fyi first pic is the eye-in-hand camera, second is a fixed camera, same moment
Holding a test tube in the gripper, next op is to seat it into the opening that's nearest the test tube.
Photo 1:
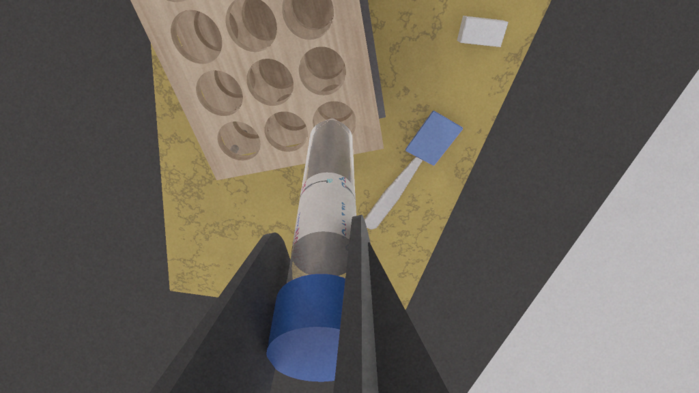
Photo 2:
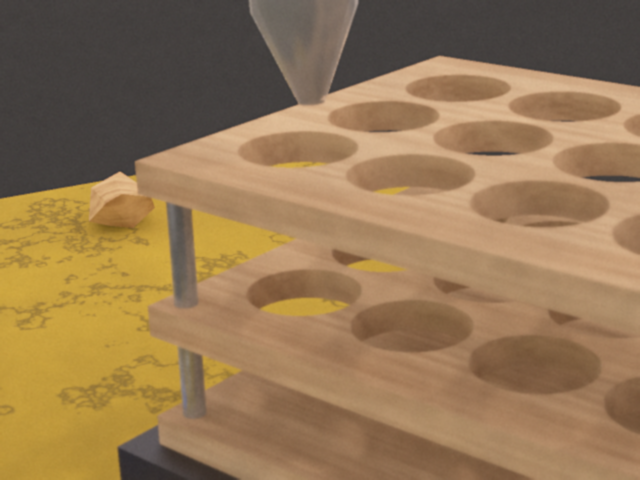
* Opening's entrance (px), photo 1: [334, 122]
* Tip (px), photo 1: [332, 122]
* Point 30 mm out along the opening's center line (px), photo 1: [333, 146]
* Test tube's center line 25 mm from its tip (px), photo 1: [330, 146]
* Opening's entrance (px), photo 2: [298, 148]
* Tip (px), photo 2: [311, 102]
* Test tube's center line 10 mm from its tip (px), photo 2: [307, 51]
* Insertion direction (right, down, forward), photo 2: [0.03, 0.93, 0.36]
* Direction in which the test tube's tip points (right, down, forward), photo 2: [0.08, 0.95, 0.31]
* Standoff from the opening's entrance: 9.9 mm
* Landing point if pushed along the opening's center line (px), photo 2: [313, 151]
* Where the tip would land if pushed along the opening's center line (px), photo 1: [332, 116]
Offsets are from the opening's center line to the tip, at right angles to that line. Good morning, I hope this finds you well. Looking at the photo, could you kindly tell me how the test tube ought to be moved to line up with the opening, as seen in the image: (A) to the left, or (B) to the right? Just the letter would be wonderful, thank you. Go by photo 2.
A
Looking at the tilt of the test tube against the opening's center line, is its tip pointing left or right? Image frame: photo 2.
Right
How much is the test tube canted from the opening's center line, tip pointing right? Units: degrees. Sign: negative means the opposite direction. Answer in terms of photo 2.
3
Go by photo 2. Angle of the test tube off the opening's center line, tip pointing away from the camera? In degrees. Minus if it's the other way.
-3
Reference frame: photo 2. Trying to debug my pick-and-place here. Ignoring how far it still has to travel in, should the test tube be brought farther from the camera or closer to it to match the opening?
Farther
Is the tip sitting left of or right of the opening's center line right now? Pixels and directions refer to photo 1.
Left
